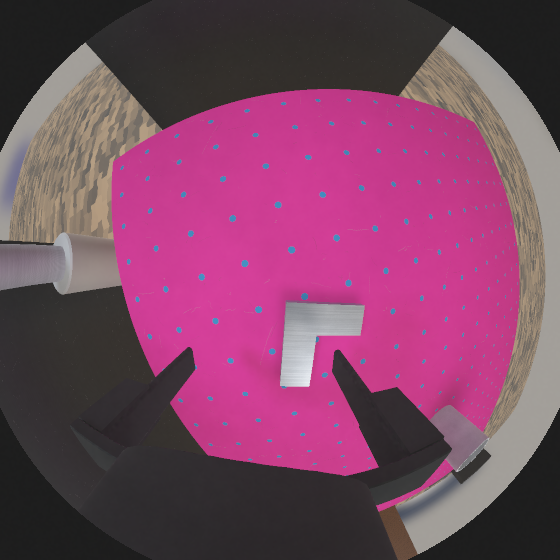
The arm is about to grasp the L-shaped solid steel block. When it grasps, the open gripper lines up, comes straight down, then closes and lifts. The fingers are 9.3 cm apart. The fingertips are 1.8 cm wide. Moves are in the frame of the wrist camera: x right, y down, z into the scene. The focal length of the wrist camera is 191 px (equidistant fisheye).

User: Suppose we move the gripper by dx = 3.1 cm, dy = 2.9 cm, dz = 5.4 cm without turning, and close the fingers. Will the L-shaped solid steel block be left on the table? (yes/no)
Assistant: no

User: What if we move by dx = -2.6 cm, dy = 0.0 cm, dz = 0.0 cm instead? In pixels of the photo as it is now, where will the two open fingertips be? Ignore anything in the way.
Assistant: (163, 354) and (294, 364)

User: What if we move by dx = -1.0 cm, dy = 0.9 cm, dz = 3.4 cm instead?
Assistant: (200, 352) and (309, 355)

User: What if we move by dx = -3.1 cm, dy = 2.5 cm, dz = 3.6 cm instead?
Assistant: (183, 365) and (284, 372)
